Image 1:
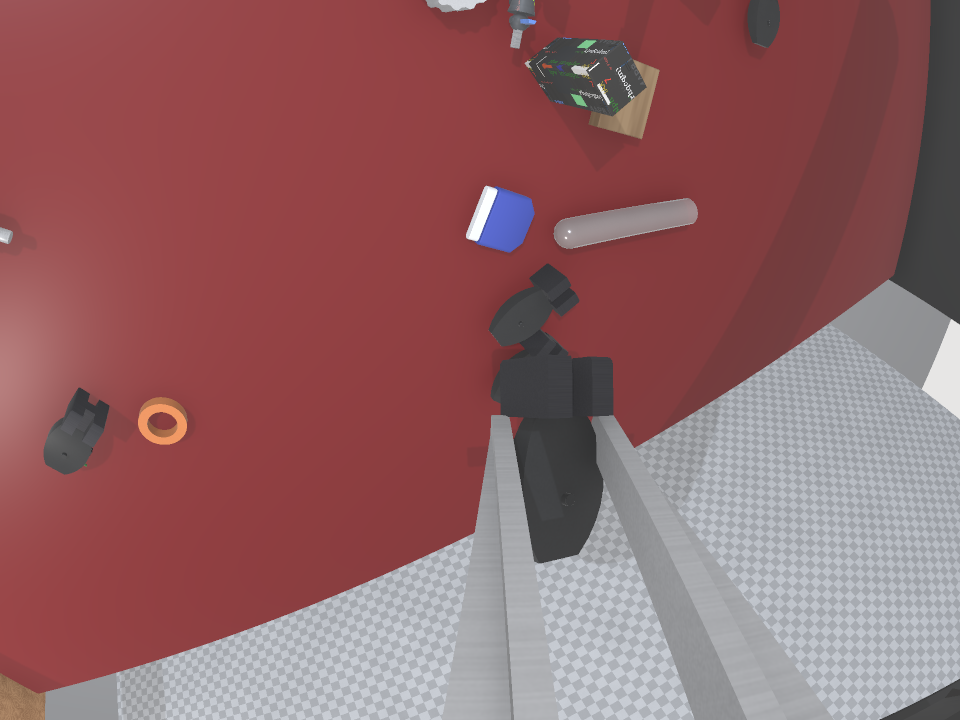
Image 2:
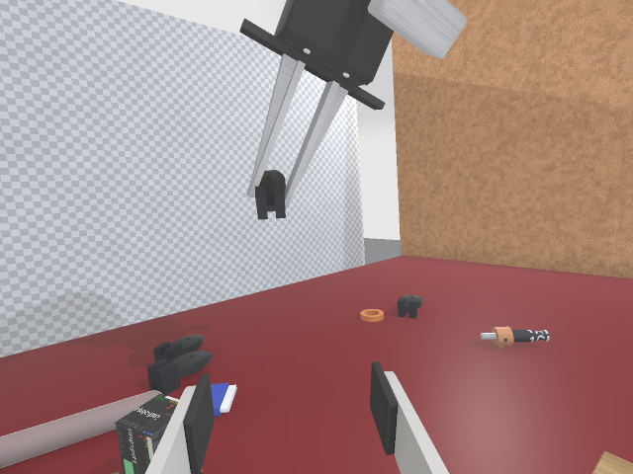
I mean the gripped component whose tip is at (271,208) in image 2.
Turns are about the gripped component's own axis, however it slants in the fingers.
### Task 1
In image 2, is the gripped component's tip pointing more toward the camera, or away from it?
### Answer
Toward
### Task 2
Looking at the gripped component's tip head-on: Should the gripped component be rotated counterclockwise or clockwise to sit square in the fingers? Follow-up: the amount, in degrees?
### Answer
Clockwise, 28 degrees
